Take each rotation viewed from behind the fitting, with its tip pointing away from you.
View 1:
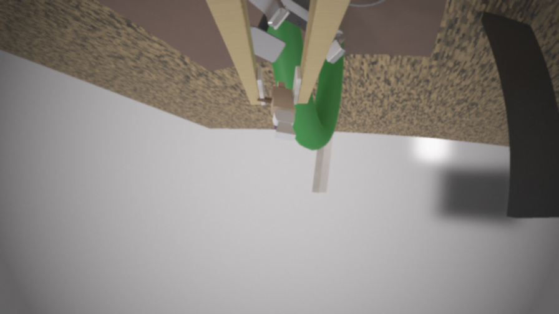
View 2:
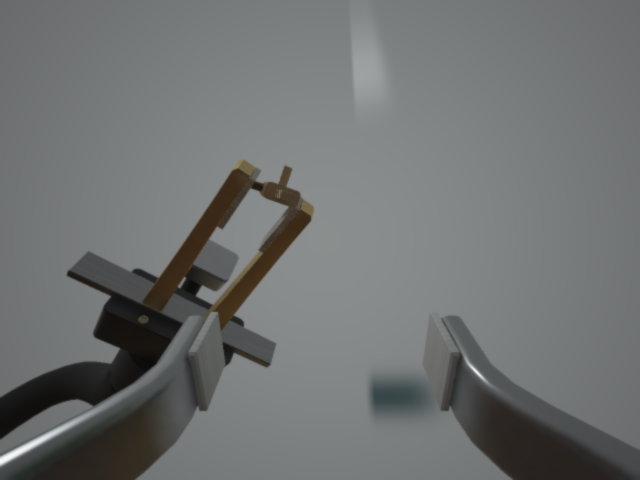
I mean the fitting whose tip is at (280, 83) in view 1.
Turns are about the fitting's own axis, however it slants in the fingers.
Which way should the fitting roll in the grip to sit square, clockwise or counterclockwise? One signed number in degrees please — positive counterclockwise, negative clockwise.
14
